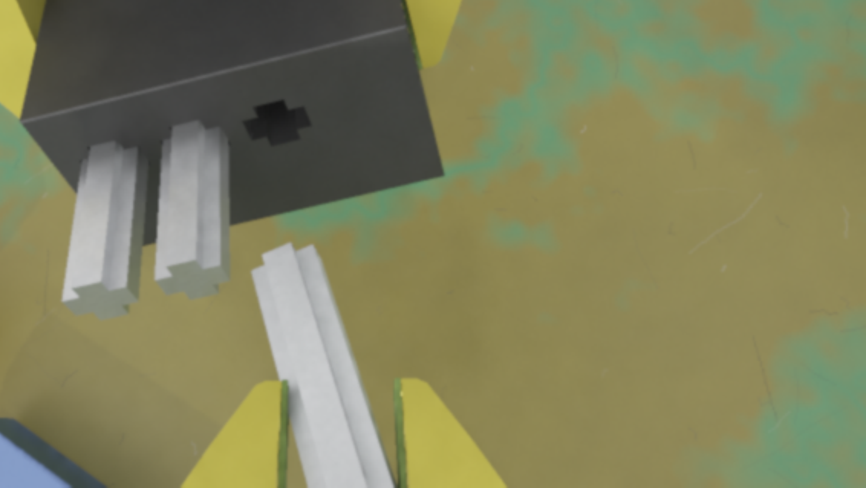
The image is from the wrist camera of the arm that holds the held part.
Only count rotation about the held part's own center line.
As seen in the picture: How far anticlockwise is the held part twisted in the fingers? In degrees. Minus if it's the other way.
15

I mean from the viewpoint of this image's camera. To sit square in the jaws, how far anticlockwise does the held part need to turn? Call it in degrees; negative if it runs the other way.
-15

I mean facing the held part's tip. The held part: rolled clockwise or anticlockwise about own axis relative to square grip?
clockwise

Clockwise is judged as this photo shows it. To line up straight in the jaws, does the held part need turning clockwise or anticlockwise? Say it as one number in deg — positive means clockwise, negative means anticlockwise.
15
